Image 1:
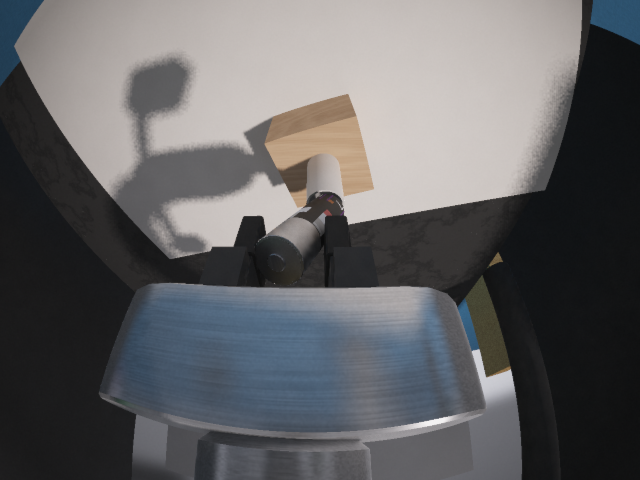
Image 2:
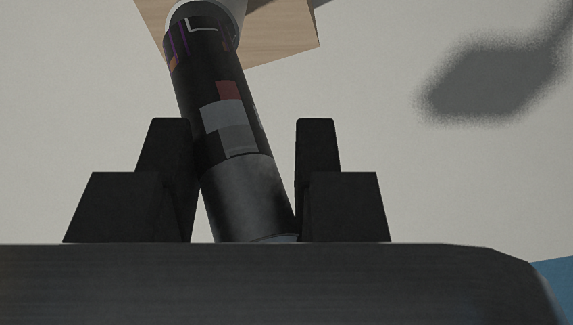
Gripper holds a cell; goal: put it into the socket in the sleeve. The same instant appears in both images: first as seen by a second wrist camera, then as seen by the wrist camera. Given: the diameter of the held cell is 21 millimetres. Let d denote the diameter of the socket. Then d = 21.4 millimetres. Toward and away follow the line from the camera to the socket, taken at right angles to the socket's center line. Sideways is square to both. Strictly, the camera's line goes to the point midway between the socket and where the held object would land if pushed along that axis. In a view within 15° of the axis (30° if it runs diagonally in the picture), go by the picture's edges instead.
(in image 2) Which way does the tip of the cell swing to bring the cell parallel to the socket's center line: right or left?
Right
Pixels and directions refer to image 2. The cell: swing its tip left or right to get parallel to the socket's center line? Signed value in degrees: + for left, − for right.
-29
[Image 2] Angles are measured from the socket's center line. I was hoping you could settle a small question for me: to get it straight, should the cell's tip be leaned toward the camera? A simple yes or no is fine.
No
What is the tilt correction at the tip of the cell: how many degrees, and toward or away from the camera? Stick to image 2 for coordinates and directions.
16° away from the camera
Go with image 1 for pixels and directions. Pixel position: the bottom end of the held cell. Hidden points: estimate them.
[327, 210]
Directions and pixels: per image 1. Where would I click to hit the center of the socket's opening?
[325, 204]
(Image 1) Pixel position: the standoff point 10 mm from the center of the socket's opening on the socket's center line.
[326, 215]
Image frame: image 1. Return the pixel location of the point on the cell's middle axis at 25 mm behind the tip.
[314, 223]
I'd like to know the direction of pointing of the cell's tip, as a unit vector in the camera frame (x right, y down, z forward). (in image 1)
[0.29, -0.37, 0.88]
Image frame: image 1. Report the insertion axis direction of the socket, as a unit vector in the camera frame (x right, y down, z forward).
[-0.02, -0.77, 0.64]
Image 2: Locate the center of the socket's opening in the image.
[202, 34]
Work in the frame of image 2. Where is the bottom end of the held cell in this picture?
[196, 40]
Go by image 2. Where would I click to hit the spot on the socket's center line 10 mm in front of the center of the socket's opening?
[197, 46]
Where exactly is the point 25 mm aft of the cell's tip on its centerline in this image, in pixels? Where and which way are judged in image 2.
[216, 104]
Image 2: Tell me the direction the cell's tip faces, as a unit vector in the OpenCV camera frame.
[-0.32, -0.85, 0.42]
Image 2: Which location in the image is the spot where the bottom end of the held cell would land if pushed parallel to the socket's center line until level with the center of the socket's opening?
[199, 34]
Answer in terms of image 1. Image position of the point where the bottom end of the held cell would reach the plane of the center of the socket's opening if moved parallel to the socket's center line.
[327, 204]
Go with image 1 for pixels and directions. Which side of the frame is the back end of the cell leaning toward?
Left
